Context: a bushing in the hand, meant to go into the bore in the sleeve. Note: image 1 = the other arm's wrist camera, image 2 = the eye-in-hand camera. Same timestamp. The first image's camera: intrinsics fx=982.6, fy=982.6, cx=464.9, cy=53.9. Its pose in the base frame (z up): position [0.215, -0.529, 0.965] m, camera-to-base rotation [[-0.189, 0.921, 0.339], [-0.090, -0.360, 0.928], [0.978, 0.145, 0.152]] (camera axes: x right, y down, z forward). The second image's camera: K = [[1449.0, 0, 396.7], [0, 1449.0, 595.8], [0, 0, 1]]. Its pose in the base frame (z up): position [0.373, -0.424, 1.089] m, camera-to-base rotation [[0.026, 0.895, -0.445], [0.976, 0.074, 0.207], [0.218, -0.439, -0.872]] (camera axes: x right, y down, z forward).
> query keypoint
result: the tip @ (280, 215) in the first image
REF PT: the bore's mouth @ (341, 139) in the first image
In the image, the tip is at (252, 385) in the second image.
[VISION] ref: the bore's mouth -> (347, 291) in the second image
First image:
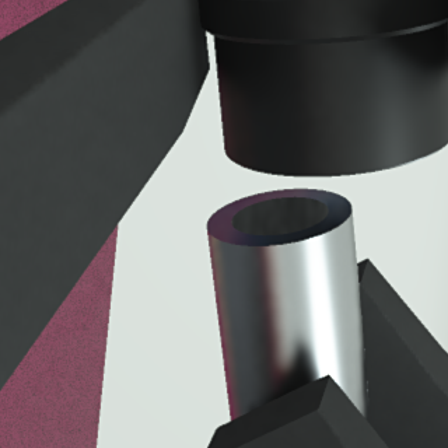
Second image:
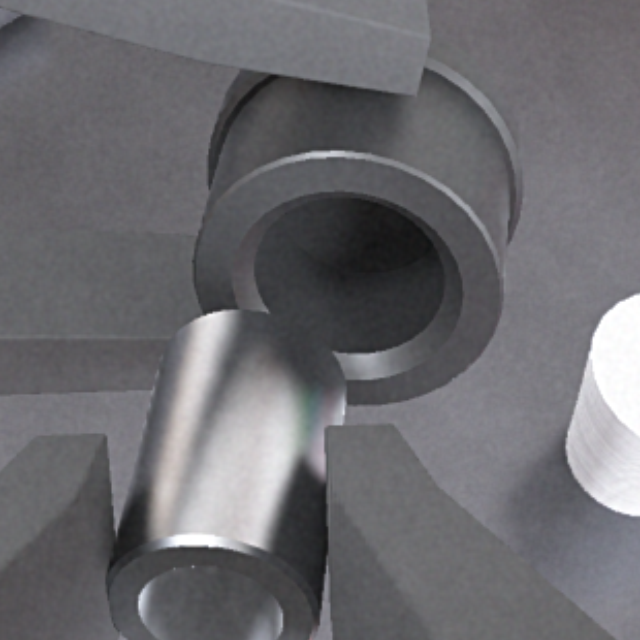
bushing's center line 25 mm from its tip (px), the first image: (297, 377)
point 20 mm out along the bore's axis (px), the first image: (350, 269)
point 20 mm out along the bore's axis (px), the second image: (325, 421)
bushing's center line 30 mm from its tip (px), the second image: (213, 602)
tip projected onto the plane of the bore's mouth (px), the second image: (263, 337)
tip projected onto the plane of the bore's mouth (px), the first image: (275, 160)
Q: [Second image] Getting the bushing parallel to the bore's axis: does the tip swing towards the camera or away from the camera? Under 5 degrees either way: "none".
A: none
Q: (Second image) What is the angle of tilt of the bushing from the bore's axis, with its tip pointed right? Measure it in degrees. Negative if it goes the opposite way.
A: -1
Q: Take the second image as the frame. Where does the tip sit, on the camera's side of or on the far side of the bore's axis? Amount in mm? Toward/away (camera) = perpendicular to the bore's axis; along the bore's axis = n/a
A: far side, 8.5 mm
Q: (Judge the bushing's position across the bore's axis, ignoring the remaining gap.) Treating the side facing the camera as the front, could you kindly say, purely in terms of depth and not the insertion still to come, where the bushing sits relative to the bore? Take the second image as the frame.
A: Behind it
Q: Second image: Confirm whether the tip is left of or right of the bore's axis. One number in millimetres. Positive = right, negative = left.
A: -7.8
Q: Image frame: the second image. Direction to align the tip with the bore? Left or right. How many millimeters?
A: right, 7.8 mm
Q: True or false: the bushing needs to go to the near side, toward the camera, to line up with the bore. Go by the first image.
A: False
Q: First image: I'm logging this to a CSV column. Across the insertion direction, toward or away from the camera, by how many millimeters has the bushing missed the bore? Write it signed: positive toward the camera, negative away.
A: 6.9
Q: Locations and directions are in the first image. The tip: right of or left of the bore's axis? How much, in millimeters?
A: left, 9.2 mm
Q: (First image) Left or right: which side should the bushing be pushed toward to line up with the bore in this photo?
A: right
